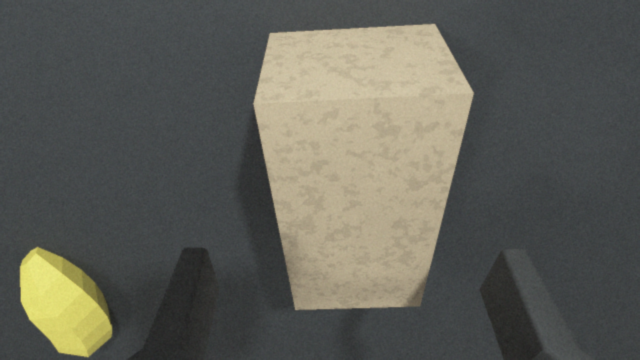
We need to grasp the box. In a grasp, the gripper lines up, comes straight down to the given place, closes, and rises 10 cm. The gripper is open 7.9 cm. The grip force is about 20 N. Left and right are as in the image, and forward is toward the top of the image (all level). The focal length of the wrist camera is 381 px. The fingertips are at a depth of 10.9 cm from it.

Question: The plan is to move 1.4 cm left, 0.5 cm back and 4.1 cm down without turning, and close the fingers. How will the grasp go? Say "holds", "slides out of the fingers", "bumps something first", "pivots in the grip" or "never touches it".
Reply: bumps something first

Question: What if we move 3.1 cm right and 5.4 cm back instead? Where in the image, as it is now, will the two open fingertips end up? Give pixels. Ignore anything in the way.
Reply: (320, 350) and (525, 350)

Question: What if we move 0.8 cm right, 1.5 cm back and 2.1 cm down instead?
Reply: (255, 244) and (478, 245)

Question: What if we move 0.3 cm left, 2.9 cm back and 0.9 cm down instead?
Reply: (227, 295) and (448, 296)

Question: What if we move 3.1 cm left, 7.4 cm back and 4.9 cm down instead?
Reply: (199, 269) and (354, 270)

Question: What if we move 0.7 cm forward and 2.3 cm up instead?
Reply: (188, 338) and (529, 339)
